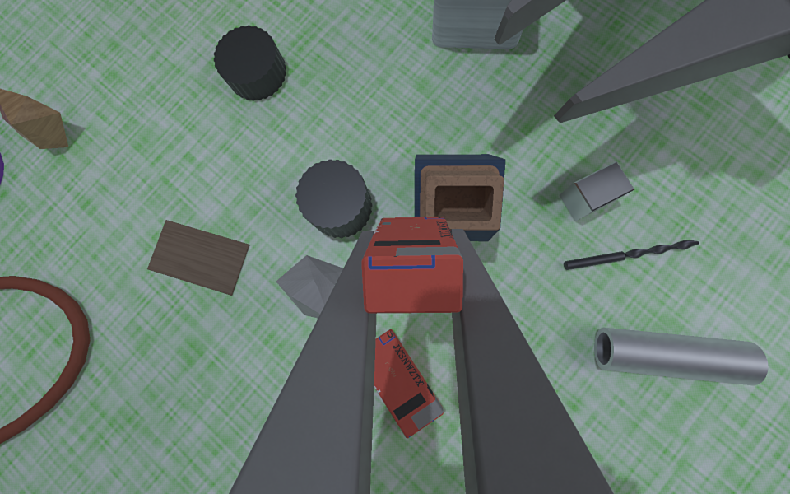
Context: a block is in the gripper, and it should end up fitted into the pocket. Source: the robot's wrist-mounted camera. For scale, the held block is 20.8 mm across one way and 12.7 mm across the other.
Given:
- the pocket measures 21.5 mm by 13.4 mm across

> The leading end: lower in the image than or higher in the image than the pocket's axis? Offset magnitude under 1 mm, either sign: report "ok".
lower
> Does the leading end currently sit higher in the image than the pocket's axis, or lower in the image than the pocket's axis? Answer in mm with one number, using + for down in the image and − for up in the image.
6
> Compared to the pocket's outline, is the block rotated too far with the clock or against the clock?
against
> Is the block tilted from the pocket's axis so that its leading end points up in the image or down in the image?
down
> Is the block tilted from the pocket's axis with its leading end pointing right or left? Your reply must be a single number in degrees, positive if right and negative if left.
-1
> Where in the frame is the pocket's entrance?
(463,203)
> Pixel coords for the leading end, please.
(412,236)
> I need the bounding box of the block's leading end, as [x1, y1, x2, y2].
[381, 218, 443, 254]
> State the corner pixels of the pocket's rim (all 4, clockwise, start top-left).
(435,185), (494,185), (491,221), (434,221)
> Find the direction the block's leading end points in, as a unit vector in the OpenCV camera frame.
[0.05, -0.27, 0.96]
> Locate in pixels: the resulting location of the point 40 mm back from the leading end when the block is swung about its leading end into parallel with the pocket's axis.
(408,282)
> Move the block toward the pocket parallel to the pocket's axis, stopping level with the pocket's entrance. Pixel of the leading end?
(414,219)
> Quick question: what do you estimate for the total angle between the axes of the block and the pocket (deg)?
2 degrees
